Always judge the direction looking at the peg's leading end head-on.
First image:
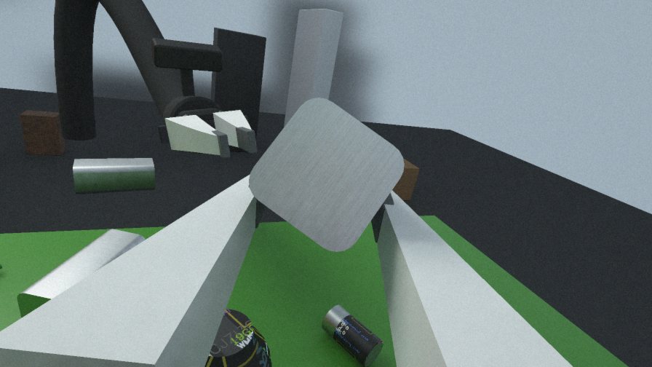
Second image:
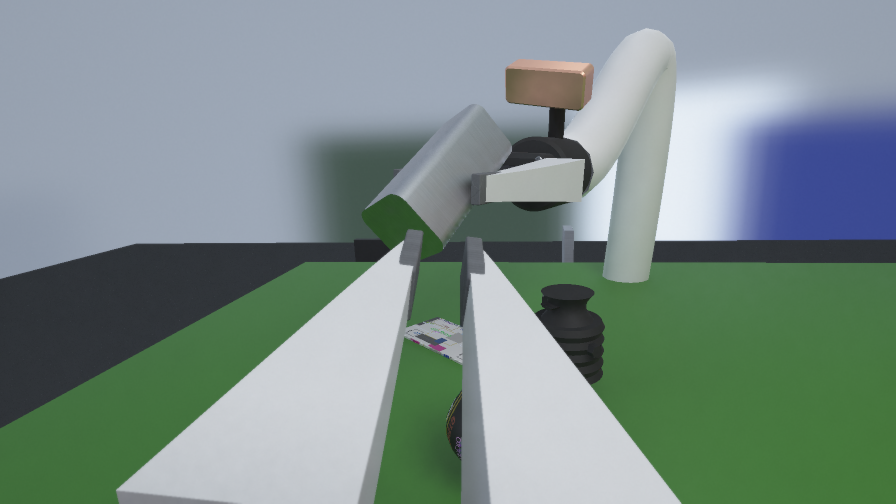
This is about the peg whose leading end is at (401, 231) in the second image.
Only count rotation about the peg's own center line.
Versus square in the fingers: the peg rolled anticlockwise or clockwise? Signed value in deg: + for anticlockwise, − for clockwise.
29
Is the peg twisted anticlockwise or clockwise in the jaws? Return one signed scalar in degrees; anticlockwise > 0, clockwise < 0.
29
